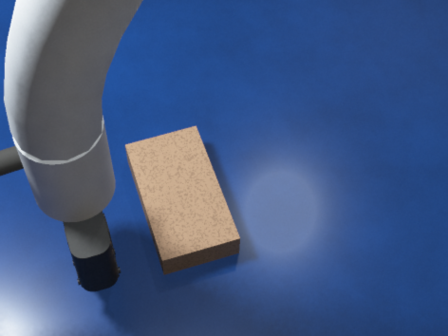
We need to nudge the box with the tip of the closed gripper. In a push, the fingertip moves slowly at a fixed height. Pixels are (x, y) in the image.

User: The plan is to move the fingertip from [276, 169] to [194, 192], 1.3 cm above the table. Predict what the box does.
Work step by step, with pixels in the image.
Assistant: In the image, it goes mostly left.
The center of mass is at [180, 197].
The push's line passes through the center of mass.
Pushing left, through the center of mass, slides it with almost no turn.
Answer: It slides along with almost no turn.
